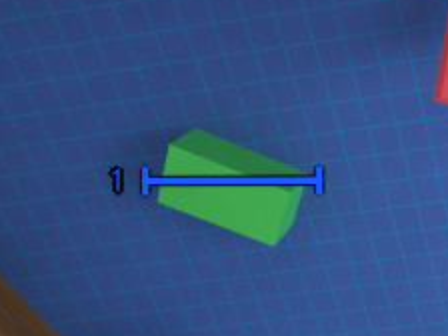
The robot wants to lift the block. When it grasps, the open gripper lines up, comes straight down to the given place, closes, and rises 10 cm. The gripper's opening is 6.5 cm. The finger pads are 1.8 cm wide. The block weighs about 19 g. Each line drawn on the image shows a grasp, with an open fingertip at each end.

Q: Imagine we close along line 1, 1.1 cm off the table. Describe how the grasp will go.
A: It's held firmly, and lifts cleanly.
